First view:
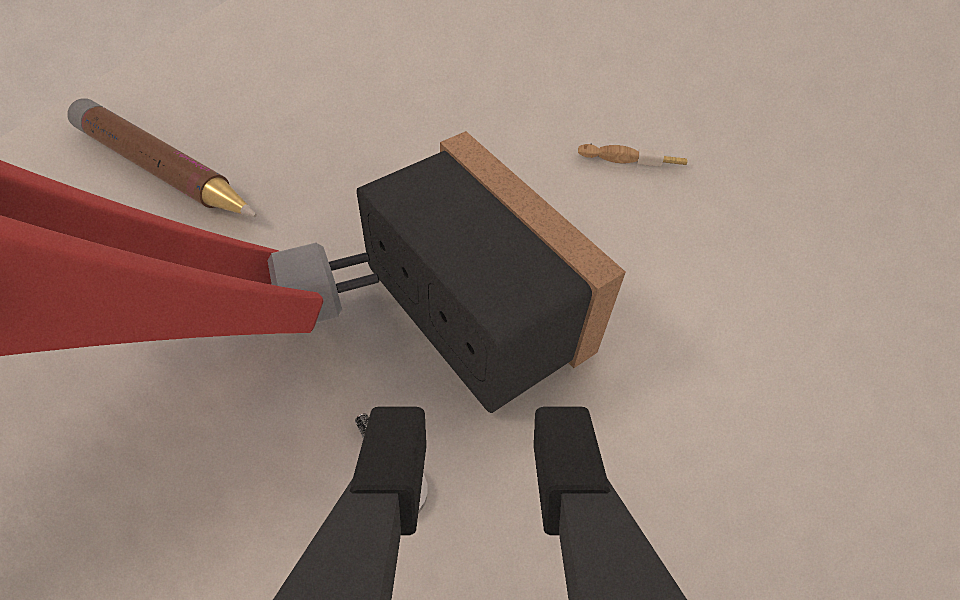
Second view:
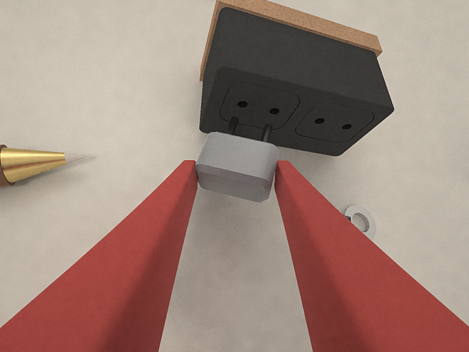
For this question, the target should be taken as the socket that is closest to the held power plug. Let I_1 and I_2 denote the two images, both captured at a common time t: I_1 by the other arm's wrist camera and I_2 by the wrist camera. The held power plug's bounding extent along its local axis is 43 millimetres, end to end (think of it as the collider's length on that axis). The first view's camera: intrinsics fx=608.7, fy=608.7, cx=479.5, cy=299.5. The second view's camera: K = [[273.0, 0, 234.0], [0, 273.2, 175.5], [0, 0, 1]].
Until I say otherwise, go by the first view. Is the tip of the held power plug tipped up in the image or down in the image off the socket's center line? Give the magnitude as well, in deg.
Down, 12 degrees
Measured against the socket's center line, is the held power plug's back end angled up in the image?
Yes
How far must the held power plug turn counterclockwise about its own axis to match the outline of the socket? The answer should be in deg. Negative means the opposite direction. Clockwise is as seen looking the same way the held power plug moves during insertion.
-17
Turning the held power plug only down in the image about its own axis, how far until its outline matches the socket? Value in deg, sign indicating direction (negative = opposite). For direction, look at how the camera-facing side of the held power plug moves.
17
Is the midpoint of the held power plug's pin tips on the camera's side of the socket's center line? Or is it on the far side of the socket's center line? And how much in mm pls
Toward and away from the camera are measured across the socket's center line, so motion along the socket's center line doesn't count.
Far side, 4.2 mm
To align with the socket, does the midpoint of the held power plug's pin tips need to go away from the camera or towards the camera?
Towards
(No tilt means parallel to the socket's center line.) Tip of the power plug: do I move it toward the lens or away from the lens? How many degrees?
Away from the lens, 10°
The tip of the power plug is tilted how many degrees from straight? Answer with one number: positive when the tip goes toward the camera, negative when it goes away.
+10°
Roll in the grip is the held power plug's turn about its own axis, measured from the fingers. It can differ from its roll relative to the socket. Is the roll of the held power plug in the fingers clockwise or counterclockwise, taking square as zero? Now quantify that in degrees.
Clockwise, 1 degree
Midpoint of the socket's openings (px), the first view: (393, 259)
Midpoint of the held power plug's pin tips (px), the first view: (373, 266)
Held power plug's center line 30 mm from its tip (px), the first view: (305, 284)
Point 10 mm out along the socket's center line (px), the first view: (373, 269)
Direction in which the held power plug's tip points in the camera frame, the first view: [0.93, -0.27, 0.24]
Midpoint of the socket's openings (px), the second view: (258, 108)
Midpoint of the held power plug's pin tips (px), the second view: (251, 122)
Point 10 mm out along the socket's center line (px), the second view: (259, 122)
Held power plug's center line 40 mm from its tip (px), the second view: (232, 182)
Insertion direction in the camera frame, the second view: [0.00, -0.89, 0.46]
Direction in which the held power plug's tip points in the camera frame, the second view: [0.26, -0.82, 0.51]
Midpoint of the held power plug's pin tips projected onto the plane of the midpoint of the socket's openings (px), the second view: (251, 110)
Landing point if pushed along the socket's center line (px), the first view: (389, 258)
